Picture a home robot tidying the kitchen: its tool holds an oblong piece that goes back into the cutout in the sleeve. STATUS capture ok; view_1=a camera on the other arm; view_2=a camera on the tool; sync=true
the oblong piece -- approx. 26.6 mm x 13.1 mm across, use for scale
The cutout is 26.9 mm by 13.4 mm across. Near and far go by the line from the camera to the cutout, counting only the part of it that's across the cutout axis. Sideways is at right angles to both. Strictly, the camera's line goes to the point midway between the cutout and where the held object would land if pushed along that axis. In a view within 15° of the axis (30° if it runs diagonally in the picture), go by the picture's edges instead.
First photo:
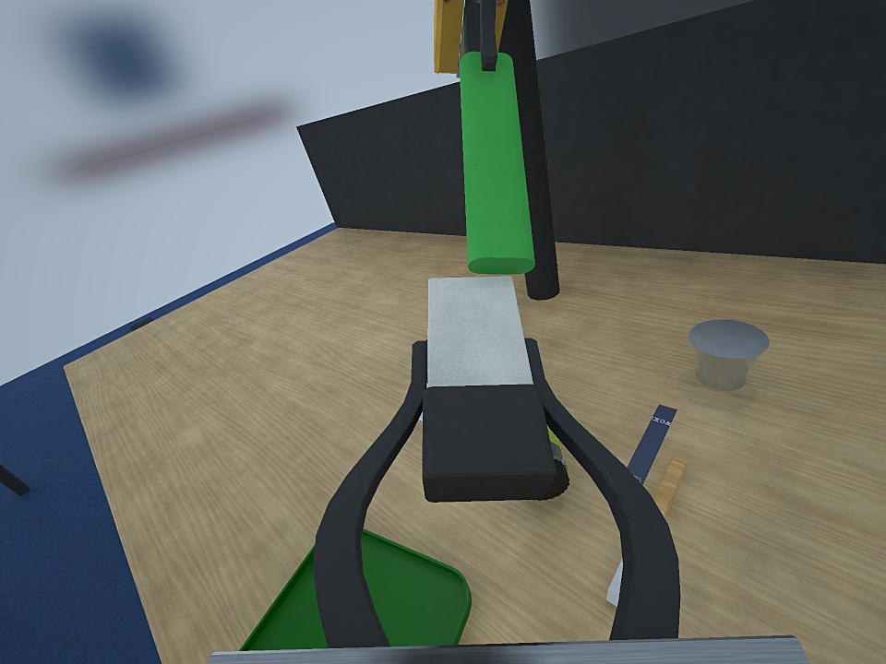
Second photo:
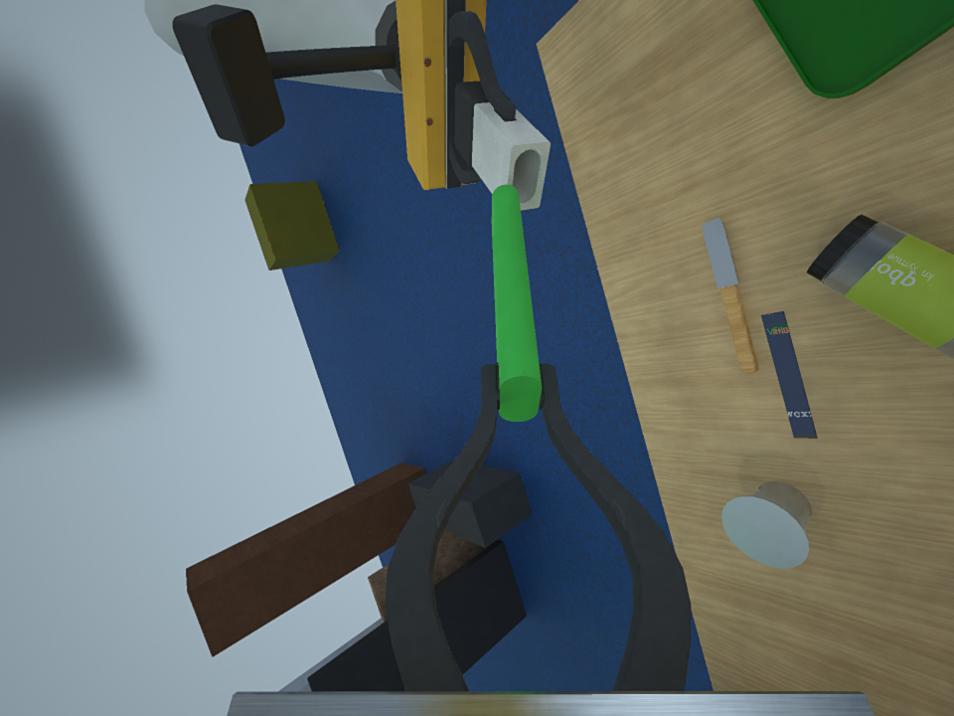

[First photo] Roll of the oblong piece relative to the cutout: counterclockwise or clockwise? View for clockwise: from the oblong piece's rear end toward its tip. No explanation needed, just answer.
counterclockwise
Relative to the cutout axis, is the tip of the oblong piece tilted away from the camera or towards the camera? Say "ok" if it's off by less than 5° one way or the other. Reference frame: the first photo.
away
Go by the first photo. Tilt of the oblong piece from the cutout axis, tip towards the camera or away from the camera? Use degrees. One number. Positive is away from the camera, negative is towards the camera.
19
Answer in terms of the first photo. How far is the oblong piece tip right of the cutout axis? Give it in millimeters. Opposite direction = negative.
14.2
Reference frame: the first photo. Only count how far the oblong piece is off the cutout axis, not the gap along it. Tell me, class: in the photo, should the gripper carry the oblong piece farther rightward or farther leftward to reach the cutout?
It should carry it farther leftward.
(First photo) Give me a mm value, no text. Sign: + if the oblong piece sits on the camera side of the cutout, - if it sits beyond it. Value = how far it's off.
9.4
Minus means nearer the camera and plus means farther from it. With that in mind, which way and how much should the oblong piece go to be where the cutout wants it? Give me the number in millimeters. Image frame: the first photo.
+9.4 mm
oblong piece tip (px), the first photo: [501, 266]
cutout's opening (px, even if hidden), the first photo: [469, 295]
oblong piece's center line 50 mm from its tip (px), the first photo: [493, 166]
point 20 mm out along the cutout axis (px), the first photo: [466, 263]
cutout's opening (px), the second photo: [526, 179]
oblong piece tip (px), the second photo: [504, 210]
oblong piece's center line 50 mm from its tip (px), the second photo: [509, 275]
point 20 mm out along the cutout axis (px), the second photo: [544, 200]
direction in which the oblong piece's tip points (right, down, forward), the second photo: [0.00, -0.77, 0.64]
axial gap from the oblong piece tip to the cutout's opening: 3.9 mm
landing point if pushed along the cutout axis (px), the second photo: [501, 205]
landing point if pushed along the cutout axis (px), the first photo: [502, 273]
